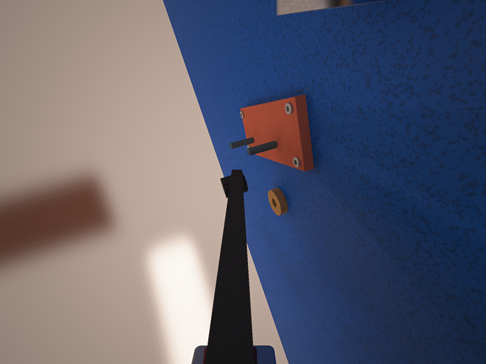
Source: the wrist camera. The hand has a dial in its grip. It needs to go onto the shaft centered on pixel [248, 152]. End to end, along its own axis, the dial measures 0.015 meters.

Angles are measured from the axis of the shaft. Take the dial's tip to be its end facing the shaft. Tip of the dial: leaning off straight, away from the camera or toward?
Toward
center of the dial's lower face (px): (244, 181)
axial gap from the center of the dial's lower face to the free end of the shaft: 7.9 mm
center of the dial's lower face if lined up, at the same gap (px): (237, 155)
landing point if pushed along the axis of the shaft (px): (255, 177)
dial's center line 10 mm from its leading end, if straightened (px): (231, 185)
